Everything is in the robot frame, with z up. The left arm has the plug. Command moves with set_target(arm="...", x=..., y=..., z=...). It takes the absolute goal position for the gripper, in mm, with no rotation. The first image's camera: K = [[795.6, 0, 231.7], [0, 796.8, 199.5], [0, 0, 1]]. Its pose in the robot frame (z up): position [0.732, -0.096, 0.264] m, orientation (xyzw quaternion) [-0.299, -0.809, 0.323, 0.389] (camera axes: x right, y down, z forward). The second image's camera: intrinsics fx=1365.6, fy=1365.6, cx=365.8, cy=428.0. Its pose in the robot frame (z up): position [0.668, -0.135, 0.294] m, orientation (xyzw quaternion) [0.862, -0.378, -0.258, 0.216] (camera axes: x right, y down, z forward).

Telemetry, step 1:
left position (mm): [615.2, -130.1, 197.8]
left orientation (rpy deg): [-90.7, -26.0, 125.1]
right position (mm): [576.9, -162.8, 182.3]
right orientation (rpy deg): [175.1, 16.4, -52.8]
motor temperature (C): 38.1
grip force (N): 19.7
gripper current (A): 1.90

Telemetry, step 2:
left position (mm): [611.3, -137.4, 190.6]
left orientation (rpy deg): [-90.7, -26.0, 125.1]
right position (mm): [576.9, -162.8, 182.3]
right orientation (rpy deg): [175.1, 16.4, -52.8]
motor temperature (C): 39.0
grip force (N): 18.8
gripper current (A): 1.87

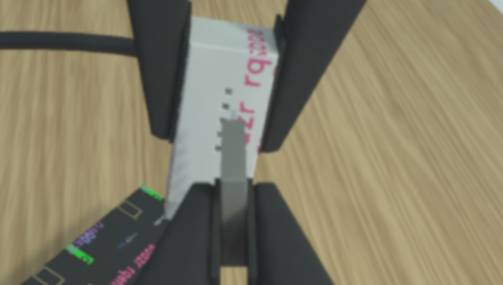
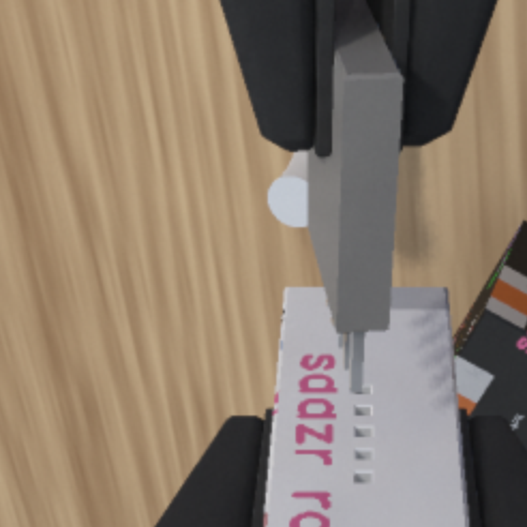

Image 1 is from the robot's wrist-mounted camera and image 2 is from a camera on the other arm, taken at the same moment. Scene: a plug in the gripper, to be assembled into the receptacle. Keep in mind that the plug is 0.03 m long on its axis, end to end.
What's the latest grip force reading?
18.8 N

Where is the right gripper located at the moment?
[576.9, -162.8, 182.3]

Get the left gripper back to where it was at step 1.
set_target(arm="left", x=615.2, y=-130.1, z=197.8)

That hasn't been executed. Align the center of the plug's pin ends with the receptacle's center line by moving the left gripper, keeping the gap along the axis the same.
set_target(arm="left", x=612.3, y=-138.7, z=189.4)
